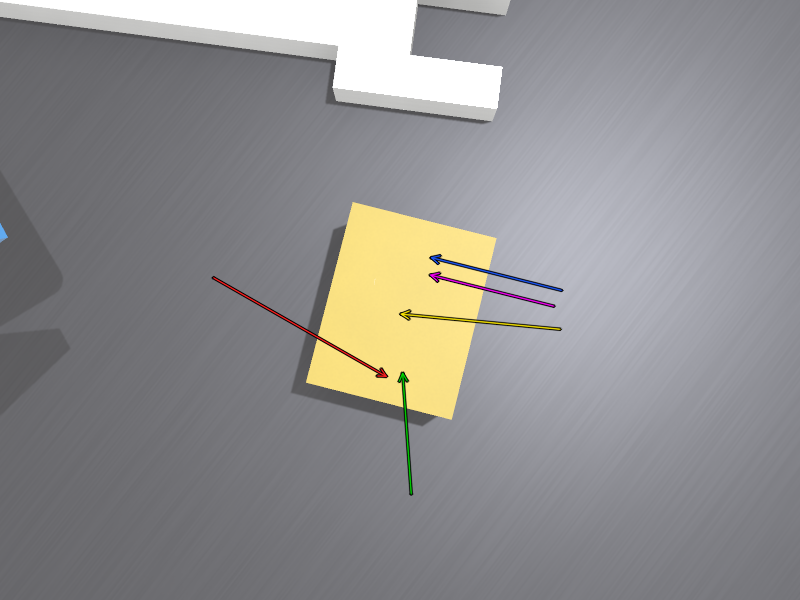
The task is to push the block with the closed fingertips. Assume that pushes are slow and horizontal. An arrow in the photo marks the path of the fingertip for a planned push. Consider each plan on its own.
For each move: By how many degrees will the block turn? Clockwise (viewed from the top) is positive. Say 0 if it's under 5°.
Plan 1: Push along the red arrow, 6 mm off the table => -39
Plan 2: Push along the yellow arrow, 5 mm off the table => 0
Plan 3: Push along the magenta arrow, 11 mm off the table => -34
